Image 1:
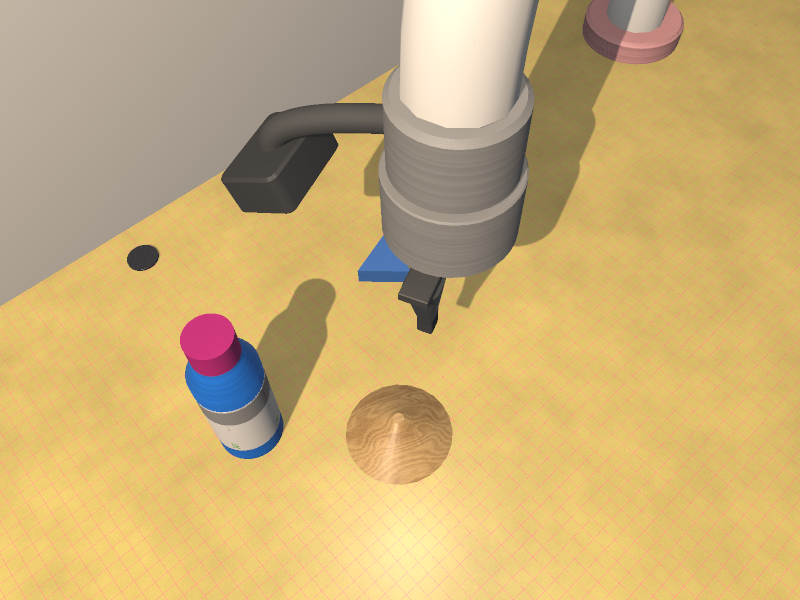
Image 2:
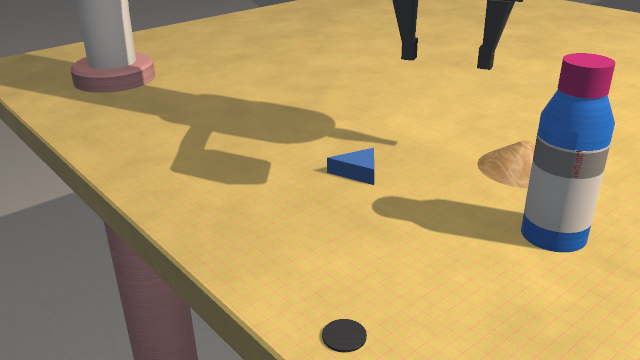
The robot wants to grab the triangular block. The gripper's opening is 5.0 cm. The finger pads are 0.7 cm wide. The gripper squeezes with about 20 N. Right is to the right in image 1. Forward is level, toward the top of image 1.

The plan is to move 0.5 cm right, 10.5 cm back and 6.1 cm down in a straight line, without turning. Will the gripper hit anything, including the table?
No.
